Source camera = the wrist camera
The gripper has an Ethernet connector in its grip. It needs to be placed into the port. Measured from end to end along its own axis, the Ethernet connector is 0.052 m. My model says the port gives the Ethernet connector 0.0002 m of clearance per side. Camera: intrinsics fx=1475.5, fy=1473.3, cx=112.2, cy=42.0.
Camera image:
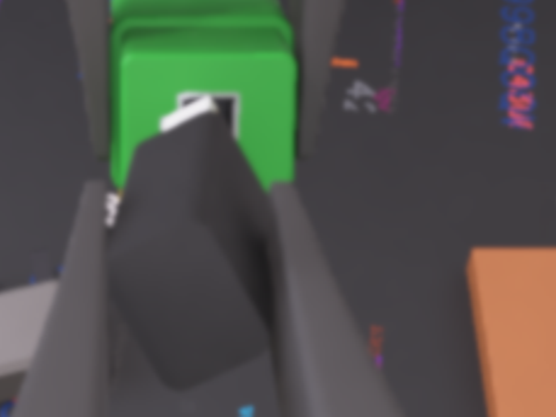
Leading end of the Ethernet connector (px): (208, 143)
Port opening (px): (208, 140)
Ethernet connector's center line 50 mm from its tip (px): (186, 298)
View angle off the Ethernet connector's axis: 18°
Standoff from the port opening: 1.4 mm
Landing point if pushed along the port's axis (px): (208, 140)
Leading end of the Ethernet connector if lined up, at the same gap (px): (208, 143)
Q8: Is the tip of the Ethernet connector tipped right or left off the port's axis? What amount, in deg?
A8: Right, 6°
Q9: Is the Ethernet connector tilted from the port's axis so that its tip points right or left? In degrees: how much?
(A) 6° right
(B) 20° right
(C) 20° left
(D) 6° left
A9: A
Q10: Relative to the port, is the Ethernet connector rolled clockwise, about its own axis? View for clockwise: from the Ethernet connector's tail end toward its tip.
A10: No
